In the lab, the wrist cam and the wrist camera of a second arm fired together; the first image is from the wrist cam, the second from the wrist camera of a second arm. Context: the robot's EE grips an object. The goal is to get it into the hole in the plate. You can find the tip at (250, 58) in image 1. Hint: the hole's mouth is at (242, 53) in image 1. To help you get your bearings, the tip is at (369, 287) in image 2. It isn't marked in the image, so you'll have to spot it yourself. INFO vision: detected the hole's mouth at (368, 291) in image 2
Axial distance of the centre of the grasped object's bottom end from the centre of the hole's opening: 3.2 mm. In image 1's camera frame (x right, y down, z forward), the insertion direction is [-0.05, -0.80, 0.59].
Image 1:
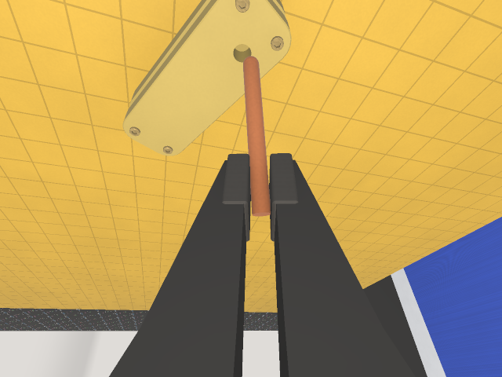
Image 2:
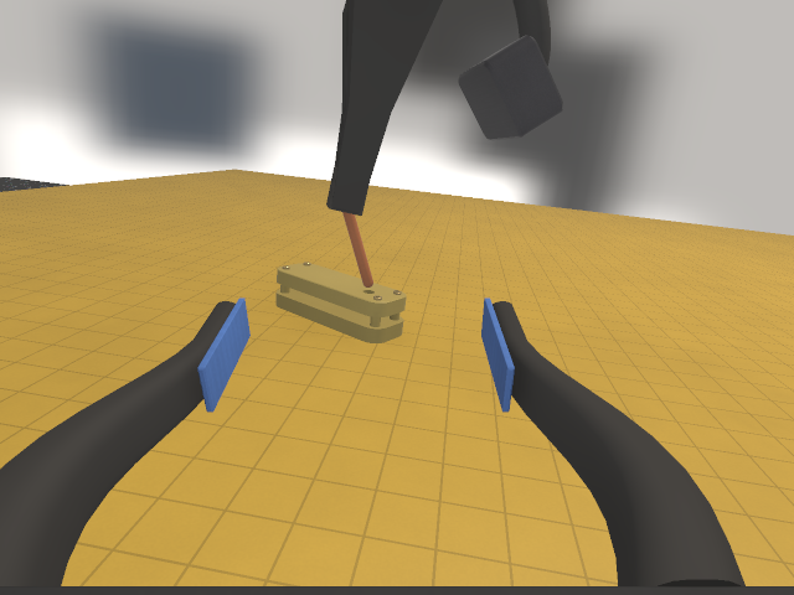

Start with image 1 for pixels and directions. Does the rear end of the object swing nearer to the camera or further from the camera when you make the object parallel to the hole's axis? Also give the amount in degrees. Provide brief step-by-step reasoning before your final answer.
Tip at (250, 58)
50 mm back along its center line: (261, 209)
If it were straight, that would be at (261, 177)
The difference has a component of 41.8 px further from the camera
At about 2.42 px/mm, that's 41.8 / 2.42 = 17.3 mm
Its rear end leans asin(17.3 / 50) = 20° that way, so its tip points nearer to the camera
So: 20° nearer
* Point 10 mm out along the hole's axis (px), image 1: (243, 69)
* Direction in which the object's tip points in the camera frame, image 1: [-0.06, -0.96, 0.28]
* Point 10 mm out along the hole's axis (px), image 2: (370, 272)
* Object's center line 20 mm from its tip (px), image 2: (358, 248)
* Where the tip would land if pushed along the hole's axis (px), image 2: (368, 293)
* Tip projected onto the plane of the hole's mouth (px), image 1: (250, 53)
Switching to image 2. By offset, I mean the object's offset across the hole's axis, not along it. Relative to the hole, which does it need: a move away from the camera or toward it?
away
